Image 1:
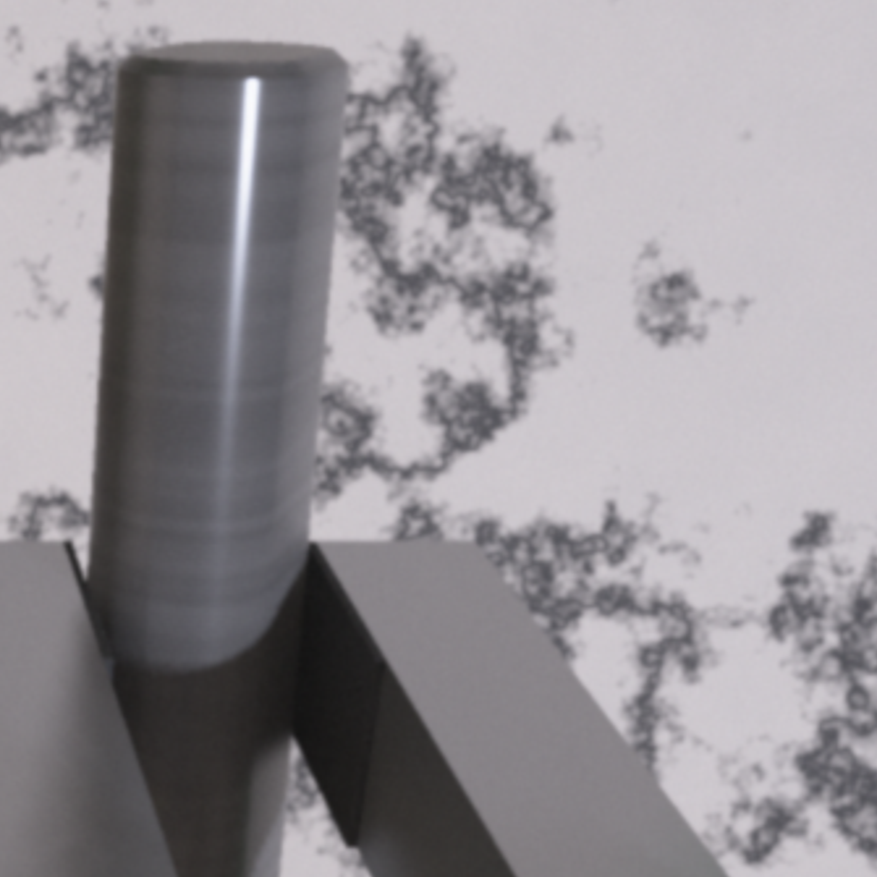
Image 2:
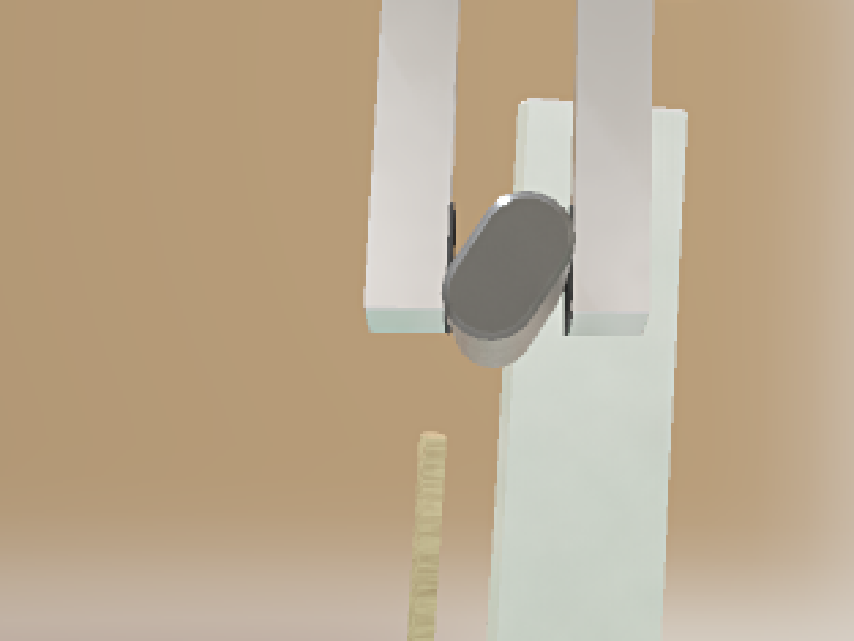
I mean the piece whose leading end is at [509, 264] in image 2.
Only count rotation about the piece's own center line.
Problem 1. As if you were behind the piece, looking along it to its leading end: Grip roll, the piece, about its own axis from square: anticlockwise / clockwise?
anticlockwise
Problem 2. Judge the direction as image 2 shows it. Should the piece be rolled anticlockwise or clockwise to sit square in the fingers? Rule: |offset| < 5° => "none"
anticlockwise
